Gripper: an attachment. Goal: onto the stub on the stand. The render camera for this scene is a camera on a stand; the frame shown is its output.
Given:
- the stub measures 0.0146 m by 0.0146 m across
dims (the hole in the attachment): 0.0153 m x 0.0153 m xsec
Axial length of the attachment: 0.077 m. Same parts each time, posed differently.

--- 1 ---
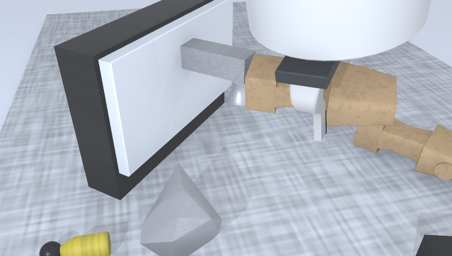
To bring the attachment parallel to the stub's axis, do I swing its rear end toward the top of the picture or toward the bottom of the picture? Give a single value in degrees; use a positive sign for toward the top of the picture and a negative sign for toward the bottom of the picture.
-6
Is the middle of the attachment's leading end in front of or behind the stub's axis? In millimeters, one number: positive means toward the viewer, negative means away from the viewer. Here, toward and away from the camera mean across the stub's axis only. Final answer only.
+2
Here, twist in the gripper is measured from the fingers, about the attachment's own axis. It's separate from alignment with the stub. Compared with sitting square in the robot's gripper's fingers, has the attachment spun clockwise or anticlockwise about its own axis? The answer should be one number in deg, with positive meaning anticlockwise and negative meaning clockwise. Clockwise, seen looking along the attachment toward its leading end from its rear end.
0

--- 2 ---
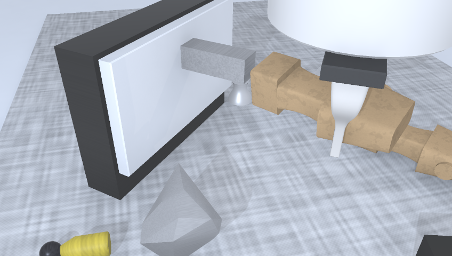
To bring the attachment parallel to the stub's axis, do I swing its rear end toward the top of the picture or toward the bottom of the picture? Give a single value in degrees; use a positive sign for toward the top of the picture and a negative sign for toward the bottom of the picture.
+5
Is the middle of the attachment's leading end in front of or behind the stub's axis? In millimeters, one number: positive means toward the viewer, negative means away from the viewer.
+2
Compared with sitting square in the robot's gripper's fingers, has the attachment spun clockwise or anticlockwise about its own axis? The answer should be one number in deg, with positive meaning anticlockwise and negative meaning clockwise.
+7

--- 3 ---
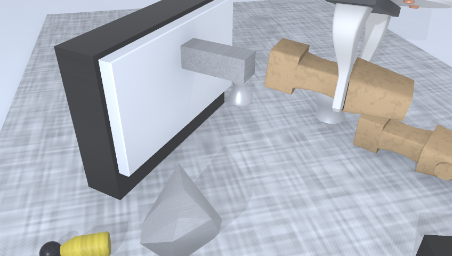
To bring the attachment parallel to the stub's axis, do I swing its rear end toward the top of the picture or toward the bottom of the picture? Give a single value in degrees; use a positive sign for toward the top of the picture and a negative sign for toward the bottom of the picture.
+3
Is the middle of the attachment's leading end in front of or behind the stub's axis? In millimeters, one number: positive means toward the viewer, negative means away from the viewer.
-13
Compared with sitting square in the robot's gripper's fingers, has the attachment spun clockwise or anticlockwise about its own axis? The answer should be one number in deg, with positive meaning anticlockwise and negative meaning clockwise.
+16

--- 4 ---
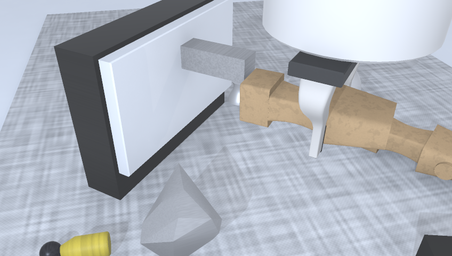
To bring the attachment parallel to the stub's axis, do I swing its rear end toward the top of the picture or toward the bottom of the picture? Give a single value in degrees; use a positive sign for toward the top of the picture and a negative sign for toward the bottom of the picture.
-2
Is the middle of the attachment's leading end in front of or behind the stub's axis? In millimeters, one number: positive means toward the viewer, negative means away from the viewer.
+3
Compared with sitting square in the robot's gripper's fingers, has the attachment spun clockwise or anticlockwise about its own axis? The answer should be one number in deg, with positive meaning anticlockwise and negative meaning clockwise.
0

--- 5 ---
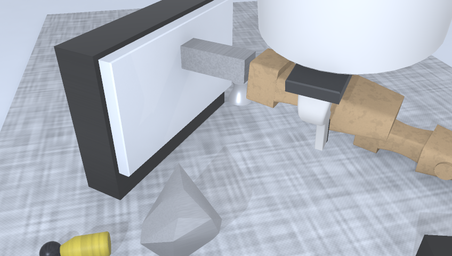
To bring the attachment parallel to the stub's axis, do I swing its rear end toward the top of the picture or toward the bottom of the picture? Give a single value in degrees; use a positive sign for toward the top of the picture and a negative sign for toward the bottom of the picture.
+5
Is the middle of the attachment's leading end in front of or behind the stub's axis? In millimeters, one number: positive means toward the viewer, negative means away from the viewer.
0
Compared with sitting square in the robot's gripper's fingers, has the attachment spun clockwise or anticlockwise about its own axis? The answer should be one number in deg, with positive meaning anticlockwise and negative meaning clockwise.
-12

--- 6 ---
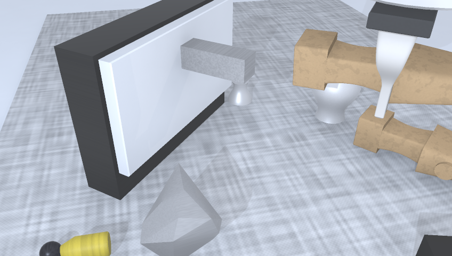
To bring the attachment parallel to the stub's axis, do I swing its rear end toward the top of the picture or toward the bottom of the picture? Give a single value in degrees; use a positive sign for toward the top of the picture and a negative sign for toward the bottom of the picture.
-4
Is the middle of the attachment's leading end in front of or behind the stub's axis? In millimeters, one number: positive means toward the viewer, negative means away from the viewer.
+1
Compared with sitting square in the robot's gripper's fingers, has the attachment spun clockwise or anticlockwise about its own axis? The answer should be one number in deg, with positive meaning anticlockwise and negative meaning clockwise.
0

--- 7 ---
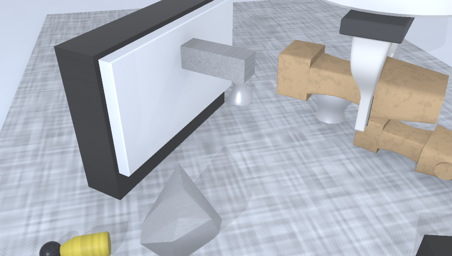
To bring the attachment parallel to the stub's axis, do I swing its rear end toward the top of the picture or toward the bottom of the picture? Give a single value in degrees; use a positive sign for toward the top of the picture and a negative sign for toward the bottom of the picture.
-1
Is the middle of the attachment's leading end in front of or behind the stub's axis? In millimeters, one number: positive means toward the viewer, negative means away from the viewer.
+4
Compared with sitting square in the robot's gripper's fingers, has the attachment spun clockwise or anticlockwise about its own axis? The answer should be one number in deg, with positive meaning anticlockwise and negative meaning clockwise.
0
